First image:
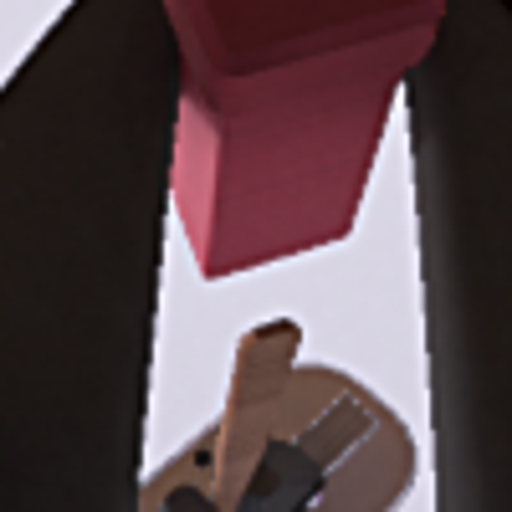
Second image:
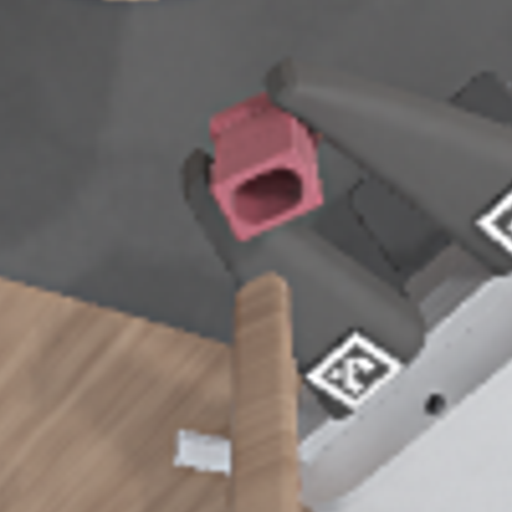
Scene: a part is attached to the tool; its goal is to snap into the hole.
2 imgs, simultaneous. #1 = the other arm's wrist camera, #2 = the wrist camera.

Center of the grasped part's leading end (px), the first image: (273, 328)
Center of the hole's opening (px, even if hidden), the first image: (260, 215)
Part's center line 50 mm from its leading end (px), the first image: (244, 433)
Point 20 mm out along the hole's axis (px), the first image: (246, 285)
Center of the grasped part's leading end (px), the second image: (260, 283)
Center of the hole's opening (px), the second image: (267, 196)
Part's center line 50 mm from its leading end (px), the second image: (264, 445)
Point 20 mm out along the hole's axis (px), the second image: (269, 236)
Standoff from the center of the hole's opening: 29.8 mm
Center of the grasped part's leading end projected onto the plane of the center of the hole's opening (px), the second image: (259, 218)
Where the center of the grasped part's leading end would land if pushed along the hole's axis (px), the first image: (298, 232)
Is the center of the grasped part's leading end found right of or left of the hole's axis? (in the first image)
Right
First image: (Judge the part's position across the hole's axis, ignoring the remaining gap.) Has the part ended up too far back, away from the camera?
No
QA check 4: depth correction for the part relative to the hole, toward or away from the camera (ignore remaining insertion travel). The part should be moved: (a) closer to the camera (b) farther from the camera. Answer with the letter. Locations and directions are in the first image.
b
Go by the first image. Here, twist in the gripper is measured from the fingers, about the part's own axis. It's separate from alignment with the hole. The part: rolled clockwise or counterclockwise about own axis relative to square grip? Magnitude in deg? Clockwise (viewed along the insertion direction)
Counterclockwise, 26°
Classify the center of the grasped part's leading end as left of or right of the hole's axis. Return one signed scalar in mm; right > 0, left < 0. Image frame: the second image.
-1.6
